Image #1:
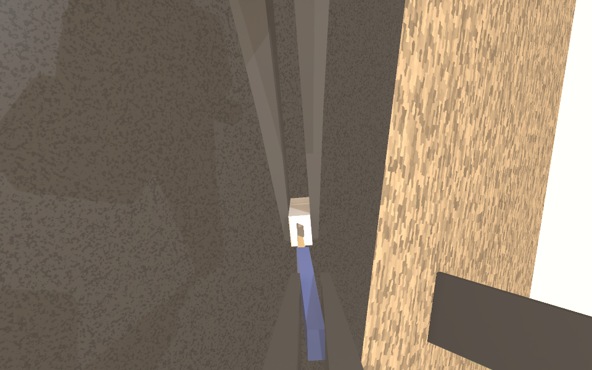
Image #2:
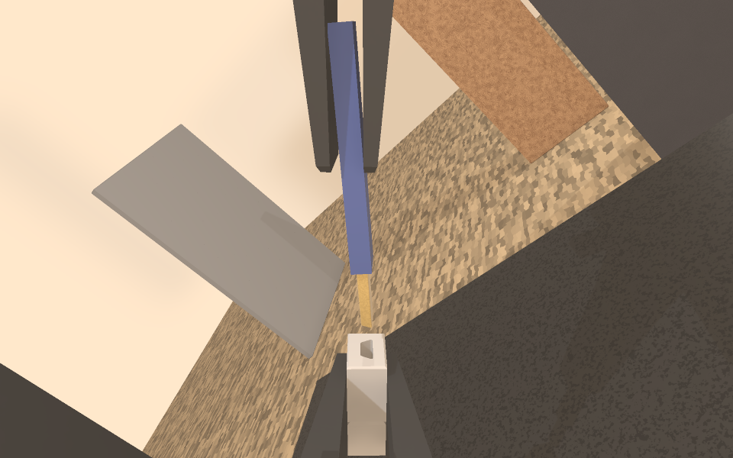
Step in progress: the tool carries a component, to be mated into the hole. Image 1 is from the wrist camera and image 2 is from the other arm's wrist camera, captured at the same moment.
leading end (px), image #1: (300, 243)
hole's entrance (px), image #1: (300, 231)
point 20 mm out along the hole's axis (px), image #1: (299, 254)
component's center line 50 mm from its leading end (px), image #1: (313, 325)
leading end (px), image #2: (367, 319)
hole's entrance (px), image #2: (366, 349)
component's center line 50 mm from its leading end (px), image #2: (345, 69)
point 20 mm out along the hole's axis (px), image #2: (366, 262)
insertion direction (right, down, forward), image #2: [0.00, 0.93, 0.38]
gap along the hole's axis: 5.7 mm
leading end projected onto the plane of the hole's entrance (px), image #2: (366, 342)
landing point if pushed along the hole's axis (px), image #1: (300, 236)
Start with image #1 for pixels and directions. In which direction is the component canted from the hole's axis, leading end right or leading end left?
left
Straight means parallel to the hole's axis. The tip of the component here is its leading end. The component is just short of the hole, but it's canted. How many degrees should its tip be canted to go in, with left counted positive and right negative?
-4°
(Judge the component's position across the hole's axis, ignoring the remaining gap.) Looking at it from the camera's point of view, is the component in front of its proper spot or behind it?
behind
